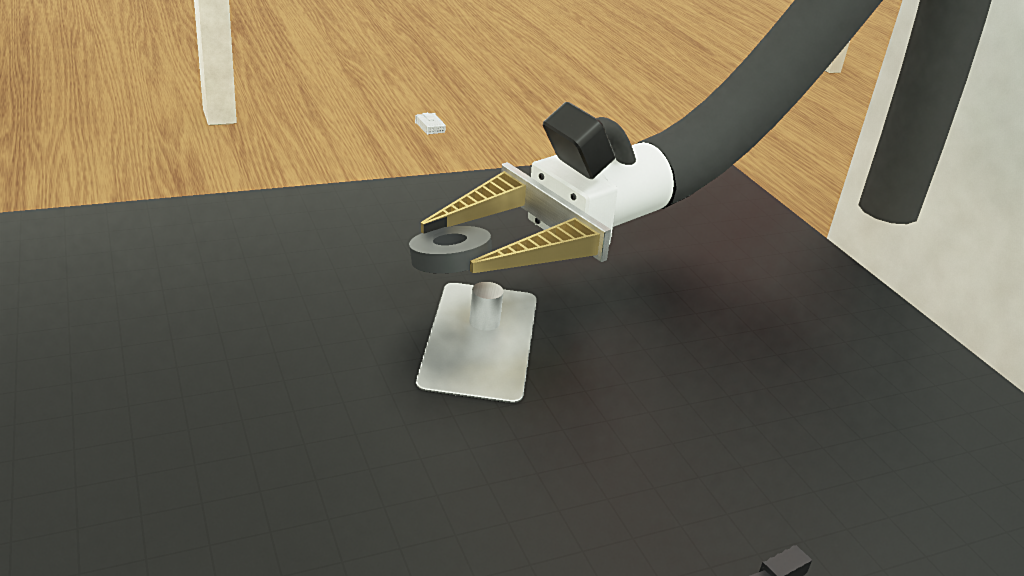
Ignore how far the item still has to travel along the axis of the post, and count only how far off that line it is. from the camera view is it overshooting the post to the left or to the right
to the left
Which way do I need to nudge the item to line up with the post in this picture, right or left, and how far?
Right, 24.8 mm
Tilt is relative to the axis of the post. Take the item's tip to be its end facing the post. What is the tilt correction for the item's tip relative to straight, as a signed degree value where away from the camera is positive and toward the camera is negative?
+10°
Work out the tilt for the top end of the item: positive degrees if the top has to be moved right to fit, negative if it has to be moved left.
+11°
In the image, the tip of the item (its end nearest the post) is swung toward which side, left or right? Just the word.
right
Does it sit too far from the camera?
Yes.
